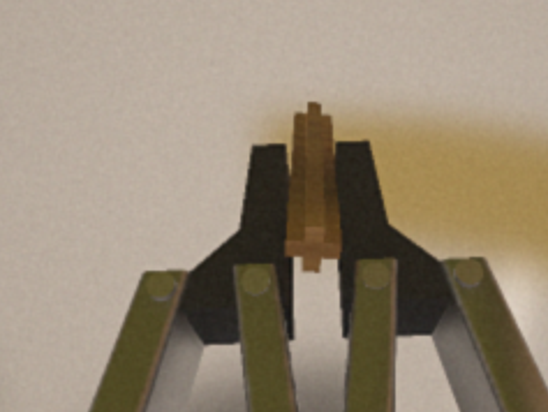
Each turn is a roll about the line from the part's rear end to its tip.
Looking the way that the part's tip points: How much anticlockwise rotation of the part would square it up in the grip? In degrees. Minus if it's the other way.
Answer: +7
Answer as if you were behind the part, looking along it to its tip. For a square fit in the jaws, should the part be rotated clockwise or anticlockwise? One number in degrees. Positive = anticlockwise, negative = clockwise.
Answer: +7
